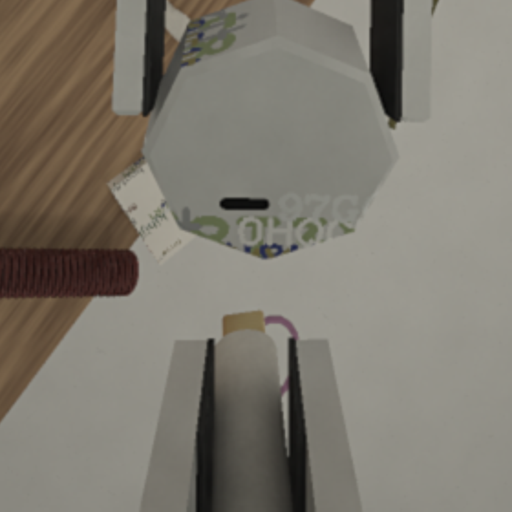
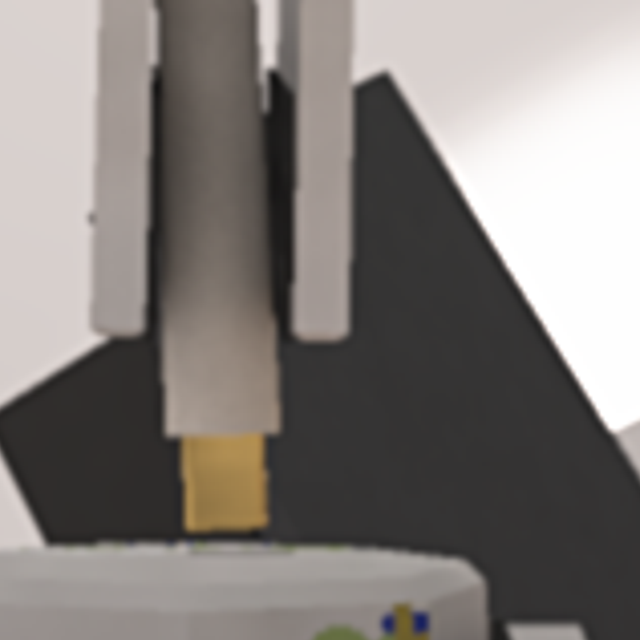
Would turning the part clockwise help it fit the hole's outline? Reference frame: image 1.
Yes.

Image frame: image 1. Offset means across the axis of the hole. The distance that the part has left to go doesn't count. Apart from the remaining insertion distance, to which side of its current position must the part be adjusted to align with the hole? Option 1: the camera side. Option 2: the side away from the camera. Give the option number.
1

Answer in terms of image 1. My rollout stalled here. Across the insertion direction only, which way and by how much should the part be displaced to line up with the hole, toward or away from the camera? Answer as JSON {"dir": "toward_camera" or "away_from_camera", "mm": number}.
{"dir": "toward_camera", "mm": 17.5}

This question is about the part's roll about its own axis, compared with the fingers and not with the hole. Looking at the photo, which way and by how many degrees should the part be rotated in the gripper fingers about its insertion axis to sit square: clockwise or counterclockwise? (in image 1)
clockwise, 7°

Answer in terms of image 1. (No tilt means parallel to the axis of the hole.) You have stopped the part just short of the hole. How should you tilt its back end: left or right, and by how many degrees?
Left, 2°
